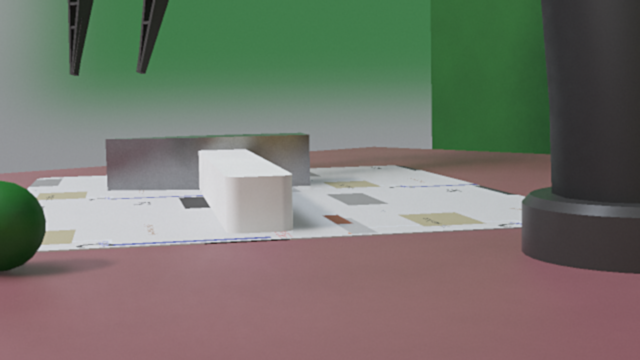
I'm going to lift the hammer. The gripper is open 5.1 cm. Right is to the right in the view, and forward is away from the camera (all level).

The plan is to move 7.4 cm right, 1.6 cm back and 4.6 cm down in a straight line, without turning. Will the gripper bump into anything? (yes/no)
yes
